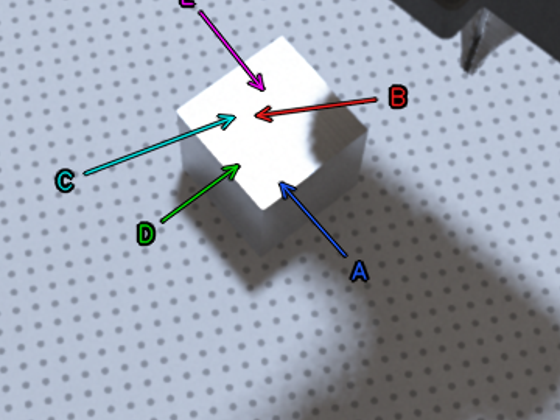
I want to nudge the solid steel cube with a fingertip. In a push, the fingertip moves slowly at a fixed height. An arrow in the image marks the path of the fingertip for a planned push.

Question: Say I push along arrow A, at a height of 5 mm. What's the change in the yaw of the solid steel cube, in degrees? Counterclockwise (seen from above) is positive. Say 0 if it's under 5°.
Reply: 0
